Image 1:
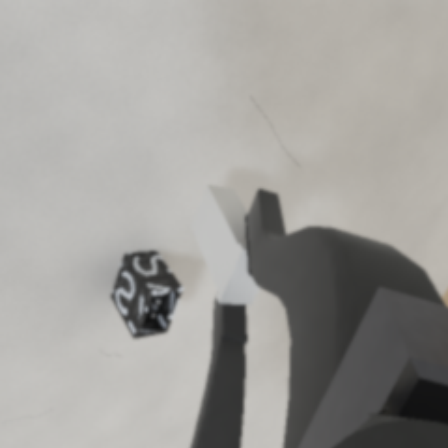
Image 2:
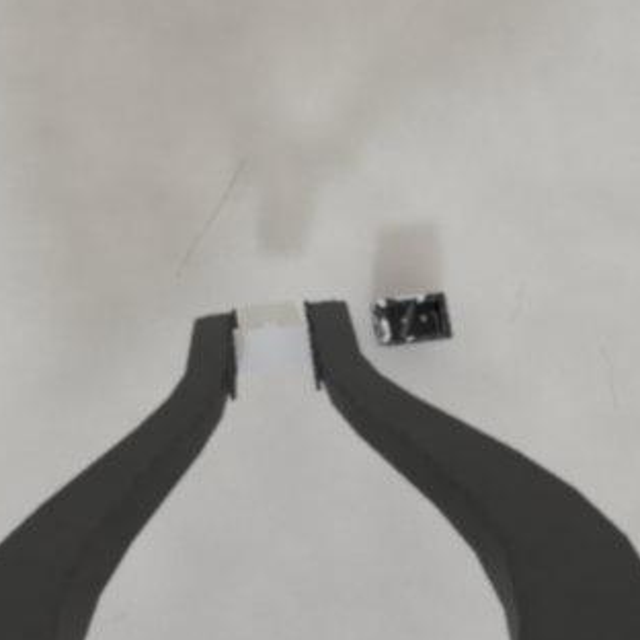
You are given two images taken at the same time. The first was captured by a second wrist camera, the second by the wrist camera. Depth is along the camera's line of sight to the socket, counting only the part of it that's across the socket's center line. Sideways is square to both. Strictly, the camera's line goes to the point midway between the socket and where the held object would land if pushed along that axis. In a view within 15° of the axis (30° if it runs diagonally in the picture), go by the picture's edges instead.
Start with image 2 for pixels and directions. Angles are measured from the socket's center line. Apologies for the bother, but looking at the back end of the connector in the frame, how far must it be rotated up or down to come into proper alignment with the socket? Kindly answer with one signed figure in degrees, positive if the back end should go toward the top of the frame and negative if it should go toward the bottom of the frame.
+13°
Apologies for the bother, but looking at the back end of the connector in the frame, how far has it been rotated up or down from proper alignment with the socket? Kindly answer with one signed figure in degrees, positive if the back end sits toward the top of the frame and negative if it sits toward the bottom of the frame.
-13°
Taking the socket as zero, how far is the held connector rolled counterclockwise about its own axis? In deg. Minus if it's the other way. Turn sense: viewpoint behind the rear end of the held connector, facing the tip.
0
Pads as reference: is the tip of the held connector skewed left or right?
Left
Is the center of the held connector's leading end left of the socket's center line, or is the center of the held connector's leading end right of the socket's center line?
Left
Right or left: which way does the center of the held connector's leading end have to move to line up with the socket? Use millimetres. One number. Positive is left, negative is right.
-31
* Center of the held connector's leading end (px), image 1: (212,206)
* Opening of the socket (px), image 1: (158,312)
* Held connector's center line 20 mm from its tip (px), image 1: (240,264)
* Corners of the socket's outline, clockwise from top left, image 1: (152,295), (178,291), (164,329), (138,334)
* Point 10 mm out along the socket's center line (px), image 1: (177,342)
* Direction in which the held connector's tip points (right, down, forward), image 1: [-0.33, -0.45, 0.83]
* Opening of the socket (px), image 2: (415,319)
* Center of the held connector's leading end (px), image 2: (269,319)
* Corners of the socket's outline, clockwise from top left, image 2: (384,305), (439,298), (446,333), (390,339)
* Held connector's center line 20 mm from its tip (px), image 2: (272,342)
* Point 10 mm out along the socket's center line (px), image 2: (424,317)
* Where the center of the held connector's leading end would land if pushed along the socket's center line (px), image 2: (269,319)
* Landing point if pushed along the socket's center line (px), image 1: (209,204)
